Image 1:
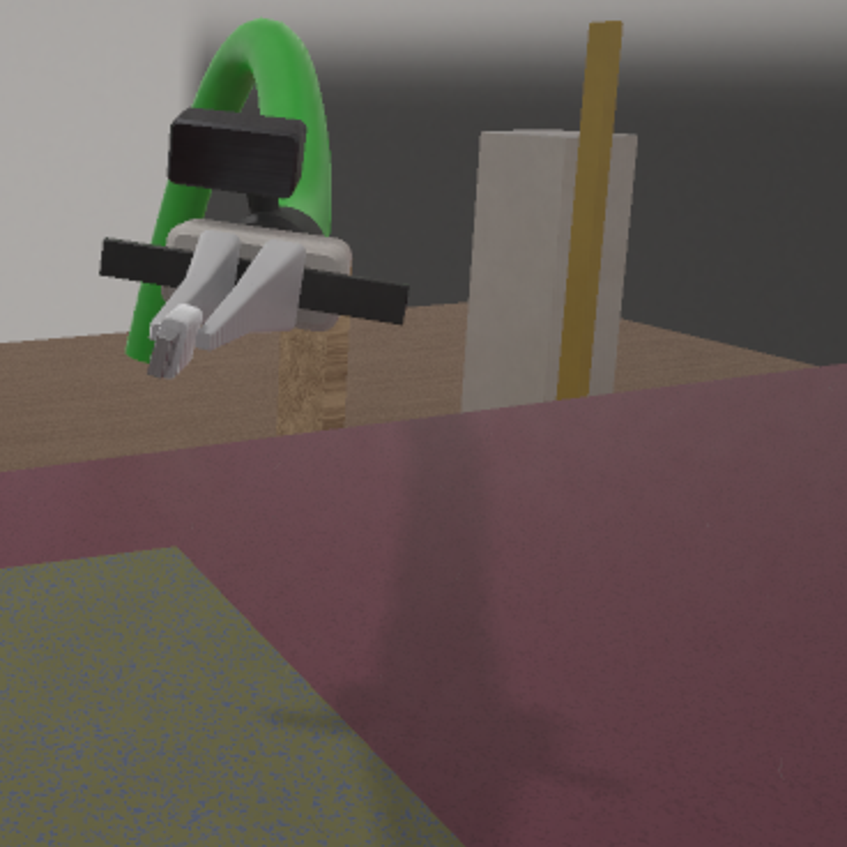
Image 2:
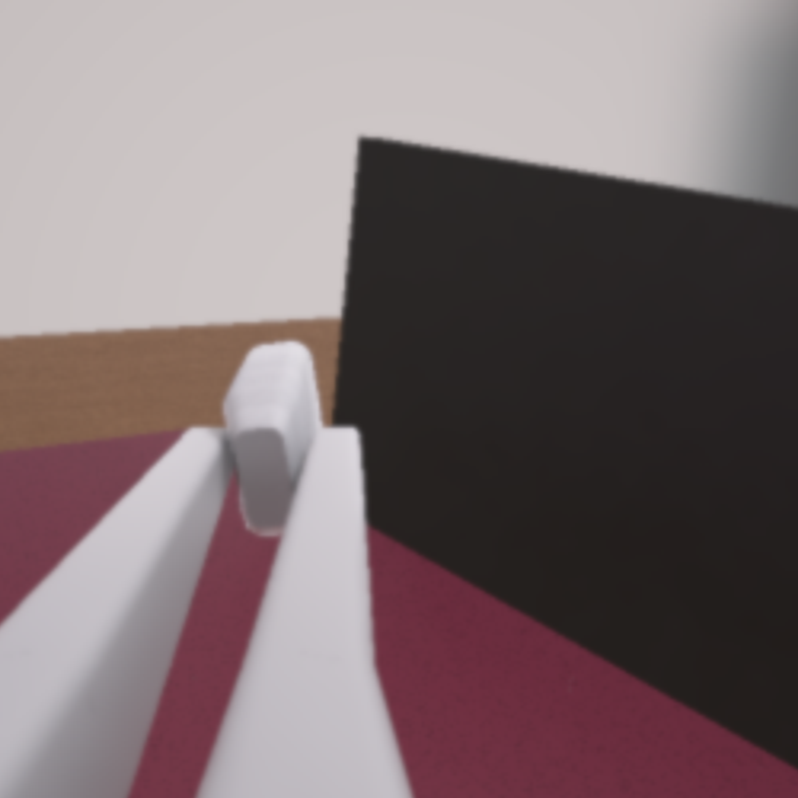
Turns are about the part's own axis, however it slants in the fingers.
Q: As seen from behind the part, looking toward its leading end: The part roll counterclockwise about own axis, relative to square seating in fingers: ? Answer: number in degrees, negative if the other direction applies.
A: 8
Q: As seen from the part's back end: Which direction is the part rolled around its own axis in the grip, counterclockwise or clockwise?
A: Counterclockwise
